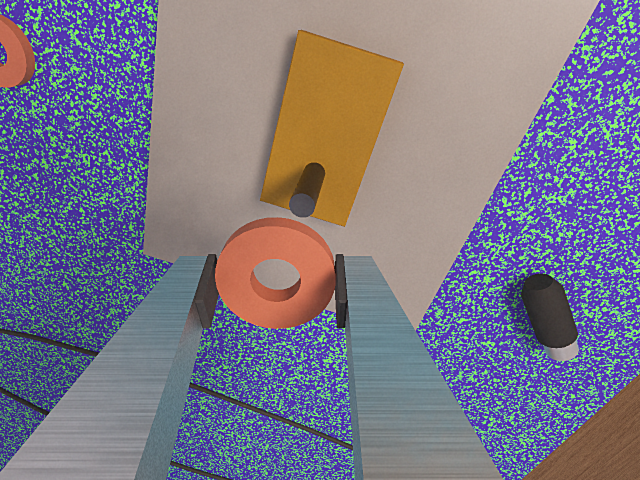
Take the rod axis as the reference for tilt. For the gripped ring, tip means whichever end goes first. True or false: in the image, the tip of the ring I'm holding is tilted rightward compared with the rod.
False
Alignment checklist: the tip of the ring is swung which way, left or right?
left
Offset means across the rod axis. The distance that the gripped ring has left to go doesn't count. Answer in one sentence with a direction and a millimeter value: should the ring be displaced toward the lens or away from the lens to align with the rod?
It should be displaced 1.0 mm away from the lens.
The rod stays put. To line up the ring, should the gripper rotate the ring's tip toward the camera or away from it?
Rotate the tip 5° toward the camera.
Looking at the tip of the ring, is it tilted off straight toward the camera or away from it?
Away
